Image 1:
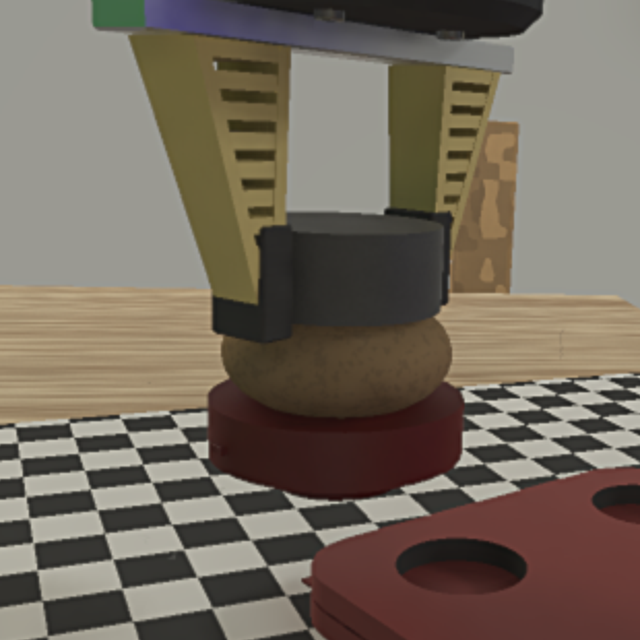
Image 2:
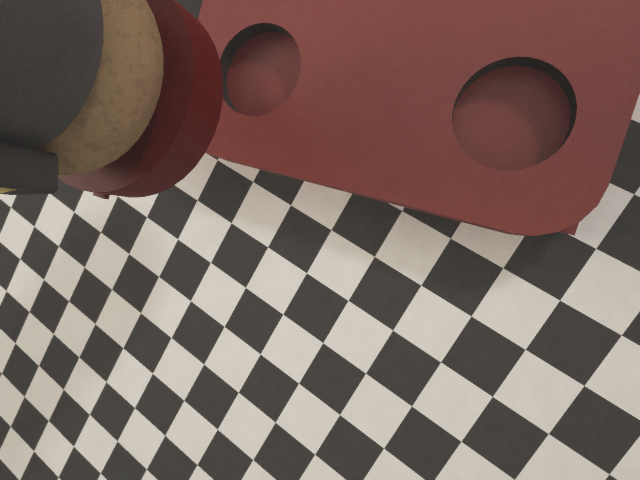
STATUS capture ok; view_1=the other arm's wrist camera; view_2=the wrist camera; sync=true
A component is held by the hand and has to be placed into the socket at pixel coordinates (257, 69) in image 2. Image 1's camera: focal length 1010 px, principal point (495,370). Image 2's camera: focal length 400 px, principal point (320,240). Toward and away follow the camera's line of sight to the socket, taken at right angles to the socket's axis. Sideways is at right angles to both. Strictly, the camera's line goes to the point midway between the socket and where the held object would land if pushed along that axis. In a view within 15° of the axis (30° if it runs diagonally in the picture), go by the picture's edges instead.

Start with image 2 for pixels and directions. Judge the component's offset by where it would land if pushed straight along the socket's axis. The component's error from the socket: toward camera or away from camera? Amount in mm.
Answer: Away from camera, 10 mm.

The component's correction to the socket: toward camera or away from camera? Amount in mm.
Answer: Toward camera, 10 mm.

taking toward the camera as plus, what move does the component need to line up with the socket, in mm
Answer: +10 mm

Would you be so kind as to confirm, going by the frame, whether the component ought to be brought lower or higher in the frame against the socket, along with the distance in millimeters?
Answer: Higher, 24 mm

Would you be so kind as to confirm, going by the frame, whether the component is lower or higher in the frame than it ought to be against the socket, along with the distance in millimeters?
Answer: Lower, 24 mm
